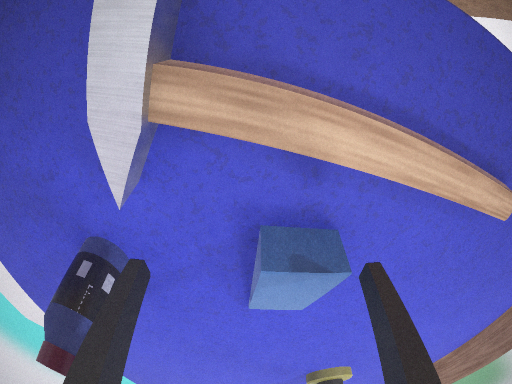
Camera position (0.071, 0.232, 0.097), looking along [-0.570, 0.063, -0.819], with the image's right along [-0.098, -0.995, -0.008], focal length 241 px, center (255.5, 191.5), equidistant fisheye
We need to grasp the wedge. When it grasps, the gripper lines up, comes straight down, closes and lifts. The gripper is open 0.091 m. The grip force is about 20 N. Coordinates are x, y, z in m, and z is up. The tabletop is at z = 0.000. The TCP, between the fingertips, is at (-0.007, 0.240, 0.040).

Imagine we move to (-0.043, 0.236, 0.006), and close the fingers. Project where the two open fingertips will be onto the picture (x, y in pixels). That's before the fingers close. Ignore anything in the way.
(193, 257) and (341, 258)

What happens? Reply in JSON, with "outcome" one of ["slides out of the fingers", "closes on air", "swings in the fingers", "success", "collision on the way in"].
{"outcome": "success"}
